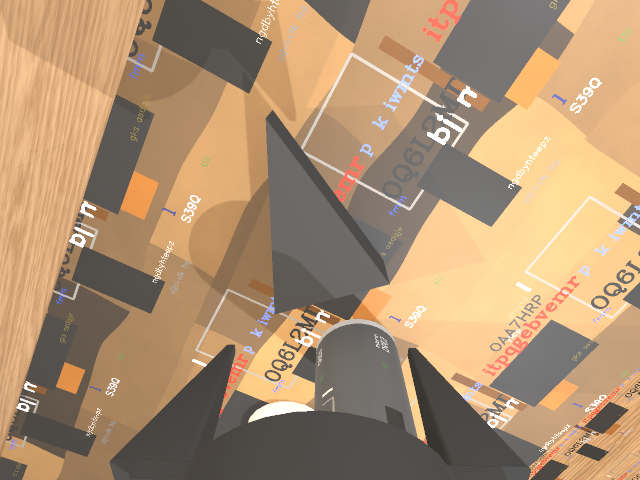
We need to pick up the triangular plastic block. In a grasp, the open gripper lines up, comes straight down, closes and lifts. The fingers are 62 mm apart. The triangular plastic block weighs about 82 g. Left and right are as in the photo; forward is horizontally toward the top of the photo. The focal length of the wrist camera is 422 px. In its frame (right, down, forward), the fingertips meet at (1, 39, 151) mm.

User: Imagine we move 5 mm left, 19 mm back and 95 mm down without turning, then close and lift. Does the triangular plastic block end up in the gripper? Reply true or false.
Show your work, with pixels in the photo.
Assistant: Open fingertips: (262, 267) and (368, 269)
Their height above the table: 6 mm
Way in: a finger hits the triangular plastic block at (376, 285).
Answer: false

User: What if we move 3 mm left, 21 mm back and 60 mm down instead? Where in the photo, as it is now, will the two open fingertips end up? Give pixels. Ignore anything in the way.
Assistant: (255, 305) and (376, 307)

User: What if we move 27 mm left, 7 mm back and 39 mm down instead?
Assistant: (194, 304) and (331, 307)

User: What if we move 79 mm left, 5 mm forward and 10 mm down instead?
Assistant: (30, 319) and (193, 322)

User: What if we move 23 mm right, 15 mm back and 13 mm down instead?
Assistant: (302, 358) and (457, 361)

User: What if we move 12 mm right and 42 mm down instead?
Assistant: (280, 287) and (418, 289)

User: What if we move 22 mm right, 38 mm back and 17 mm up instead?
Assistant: (296, 465) and (469, 468)

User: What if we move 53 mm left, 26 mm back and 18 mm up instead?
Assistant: (79, 440) and (256, 443)

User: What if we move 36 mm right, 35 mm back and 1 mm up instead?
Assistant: (334, 422) and (493, 425)
